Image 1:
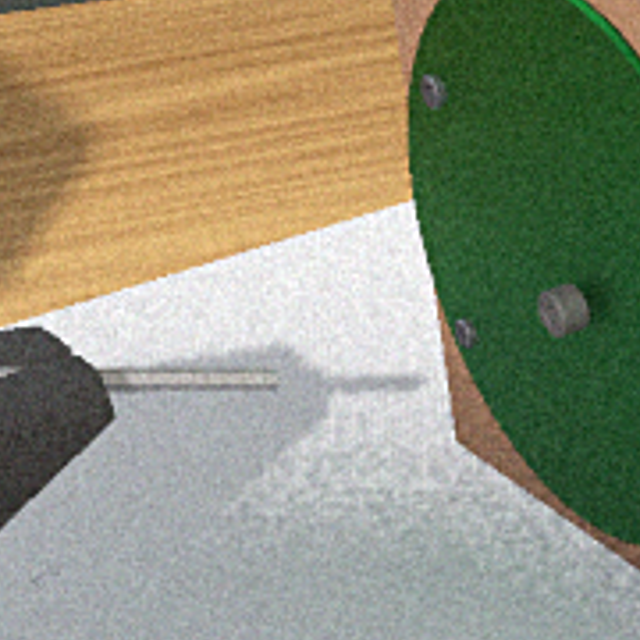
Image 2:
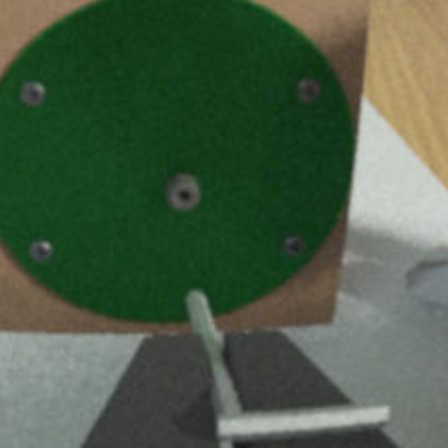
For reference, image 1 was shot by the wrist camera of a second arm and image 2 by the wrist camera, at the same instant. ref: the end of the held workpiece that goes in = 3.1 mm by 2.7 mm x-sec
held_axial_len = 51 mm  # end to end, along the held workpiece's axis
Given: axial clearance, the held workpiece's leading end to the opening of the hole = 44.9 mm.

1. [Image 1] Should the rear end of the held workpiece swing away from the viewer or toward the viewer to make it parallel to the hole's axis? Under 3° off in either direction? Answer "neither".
Away

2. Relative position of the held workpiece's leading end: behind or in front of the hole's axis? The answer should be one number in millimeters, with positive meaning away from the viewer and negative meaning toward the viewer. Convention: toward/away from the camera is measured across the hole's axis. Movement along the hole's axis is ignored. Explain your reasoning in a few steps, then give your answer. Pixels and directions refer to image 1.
Image 1: tip at (276, 379), hole at (550, 315)
Image 2: tip at (195, 298), hole at (183, 197)
Let g be the gap along the axis, d the offset away from image 1's camera, and s the offset downward in image 1
s ≈ -4.3 mm
In image 1 it looks 39.1 mm out along the axis: 0.88 g + 0.48 d = 39.1
In image 2 it looks -0.9 mm across the axis (right is positive): -0.94 d + 0.33 s = -0.9
Solving: g = 44.7 mm, d = -0.6 mm
Answer: -0.6

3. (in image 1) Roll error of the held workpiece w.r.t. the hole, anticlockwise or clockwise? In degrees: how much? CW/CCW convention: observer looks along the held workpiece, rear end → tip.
Hard to tell from this view: somewhere between 19° clockwise and 21° anticlockwise. I'd look again from closer, or from another side.

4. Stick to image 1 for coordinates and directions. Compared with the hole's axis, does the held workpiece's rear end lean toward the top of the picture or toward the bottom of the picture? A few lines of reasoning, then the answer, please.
Tip at (276, 379)
20 mm back along its center line: (136, 380)
If it were straight, that would be at (142, 426)
The difference has a component of 45.0 px toward the top of the picture
At about 7.89 px/mm, that's 45.0 / 7.89 = 5.7 mm
Its rear end leans asin(5.7 / 20) = 17° that way, so its tip points toward the bottom of the picture
Answer: Up

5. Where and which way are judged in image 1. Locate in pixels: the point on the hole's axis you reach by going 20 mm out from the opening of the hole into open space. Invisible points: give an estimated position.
(438, 355)

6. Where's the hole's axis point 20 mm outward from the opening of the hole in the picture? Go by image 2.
(191, 243)

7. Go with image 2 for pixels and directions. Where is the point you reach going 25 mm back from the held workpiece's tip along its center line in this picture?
(210, 349)

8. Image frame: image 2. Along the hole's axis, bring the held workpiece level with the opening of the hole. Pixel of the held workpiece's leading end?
(176, 182)

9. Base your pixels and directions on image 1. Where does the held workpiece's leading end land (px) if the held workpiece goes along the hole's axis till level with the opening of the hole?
(541, 287)

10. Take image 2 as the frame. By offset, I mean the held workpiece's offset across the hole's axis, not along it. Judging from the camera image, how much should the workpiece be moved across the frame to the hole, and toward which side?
0.9 mm toward the right

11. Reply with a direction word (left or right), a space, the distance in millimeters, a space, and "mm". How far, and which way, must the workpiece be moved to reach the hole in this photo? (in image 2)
right 0.9 mm
